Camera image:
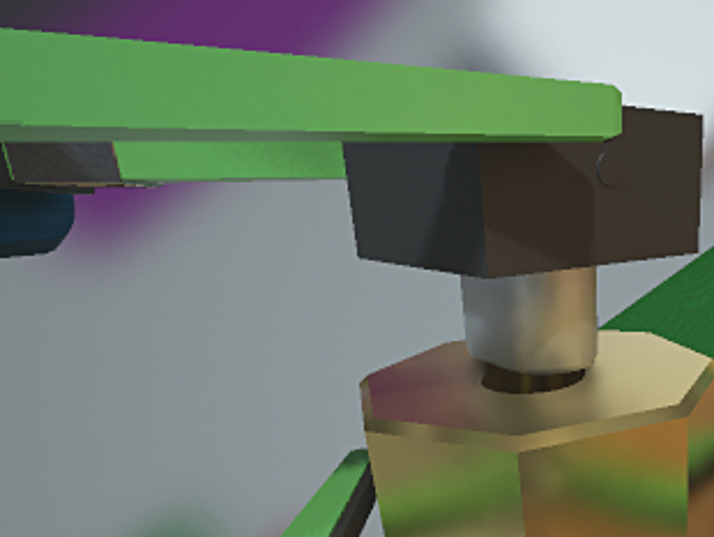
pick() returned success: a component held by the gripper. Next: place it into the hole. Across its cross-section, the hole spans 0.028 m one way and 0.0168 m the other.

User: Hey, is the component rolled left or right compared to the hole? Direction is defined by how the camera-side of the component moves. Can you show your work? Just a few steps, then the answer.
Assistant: Across its leading end, its midline runs from (492, 364) to (564, 347)
Matched to the hole, that would run from (486, 356) to (574, 354)
So it's rolled about 42° right
Answer: right
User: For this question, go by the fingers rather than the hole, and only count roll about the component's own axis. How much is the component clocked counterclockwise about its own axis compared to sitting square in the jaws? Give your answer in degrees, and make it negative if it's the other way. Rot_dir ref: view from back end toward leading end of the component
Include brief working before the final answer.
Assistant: Across its leading end, its midline runs from (492, 364) to (564, 347)
Square in the fingers, that would run from (485, 359) to (573, 352)
So it's rolled about 28° counterclockwise
Answer: 28
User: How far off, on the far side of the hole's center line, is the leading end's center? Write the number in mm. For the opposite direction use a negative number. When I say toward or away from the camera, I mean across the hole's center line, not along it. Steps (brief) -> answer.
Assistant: Leading end at (530, 355), hole at (536, 366)
Gap along the axis ≈ 0.9 mm
Pushed straight in, it lands at (530, 360)
Its miss has a component of 7.0 px away from the camera
Scale that way ≈ 1.57 px/mm
Offset = 7.0 / 1.57 = 4.5 mm
Answer: 4.5
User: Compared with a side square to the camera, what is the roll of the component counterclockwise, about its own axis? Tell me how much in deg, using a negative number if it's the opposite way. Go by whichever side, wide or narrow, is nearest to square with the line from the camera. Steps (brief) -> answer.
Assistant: Across its leading end, its midline runs from (492, 364) to (564, 347)
Square to the camera, that would run from (485, 357) to (573, 353)
So it's rolled about 35° counterclockwise
Answer: 35
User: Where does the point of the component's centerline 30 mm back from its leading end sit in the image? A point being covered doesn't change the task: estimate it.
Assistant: (520, 176)
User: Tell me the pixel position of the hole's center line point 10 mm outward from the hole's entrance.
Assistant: (531, 309)
